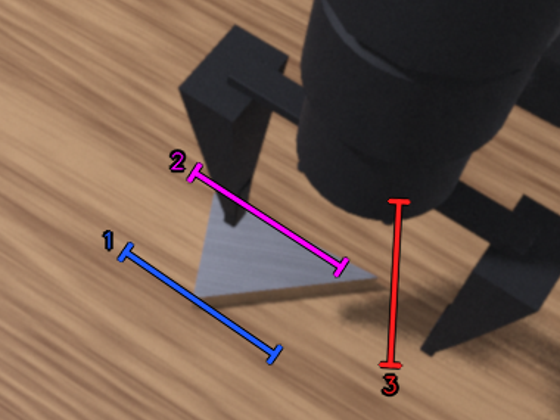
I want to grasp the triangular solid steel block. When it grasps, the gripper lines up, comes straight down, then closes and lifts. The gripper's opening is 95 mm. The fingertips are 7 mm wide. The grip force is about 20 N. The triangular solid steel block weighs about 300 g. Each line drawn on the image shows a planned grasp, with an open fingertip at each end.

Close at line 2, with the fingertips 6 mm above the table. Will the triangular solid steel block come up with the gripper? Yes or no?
No
